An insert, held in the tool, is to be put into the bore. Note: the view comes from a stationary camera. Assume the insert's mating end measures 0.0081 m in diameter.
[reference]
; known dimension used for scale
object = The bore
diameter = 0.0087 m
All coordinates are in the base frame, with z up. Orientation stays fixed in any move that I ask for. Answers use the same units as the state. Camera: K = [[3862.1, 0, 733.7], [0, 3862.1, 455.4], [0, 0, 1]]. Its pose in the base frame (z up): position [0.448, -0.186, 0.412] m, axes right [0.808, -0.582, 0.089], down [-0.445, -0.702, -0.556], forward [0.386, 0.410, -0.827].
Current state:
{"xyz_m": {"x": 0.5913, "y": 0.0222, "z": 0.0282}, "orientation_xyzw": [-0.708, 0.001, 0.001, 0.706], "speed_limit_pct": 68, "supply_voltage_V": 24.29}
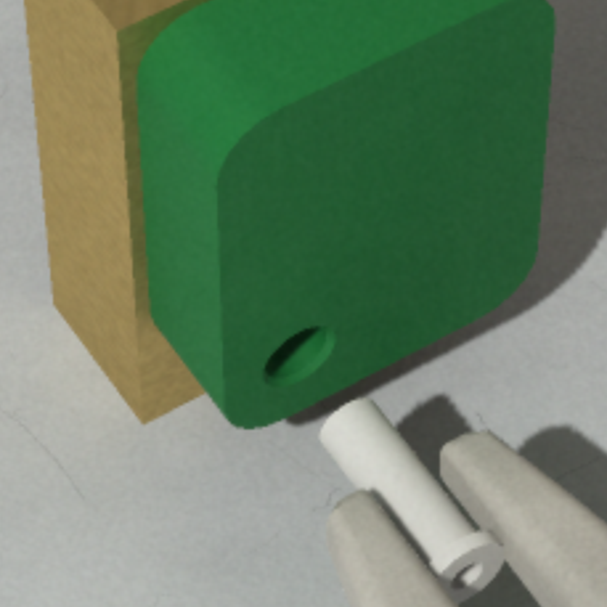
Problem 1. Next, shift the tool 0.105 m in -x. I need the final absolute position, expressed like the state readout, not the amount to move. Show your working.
Now at {"x": 0.5913, "y": 0.0222, "z": 0.0282}
Move by {"x": -0.1050, "y": 0.0000, "z": 0.0000}
x: 0.5913 - 0.1050 = 0.4863
y: 0.0222 + 0.0000 = 0.0222
z: 0.0282 + 0.0000 = 0.0282
Final answer: {"x": 0.4863, "y": 0.0222, "z": 0.0282}
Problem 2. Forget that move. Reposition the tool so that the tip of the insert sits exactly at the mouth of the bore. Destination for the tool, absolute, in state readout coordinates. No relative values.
{"x": 0.5912, "y": 0.0330, "z": 0.0289}
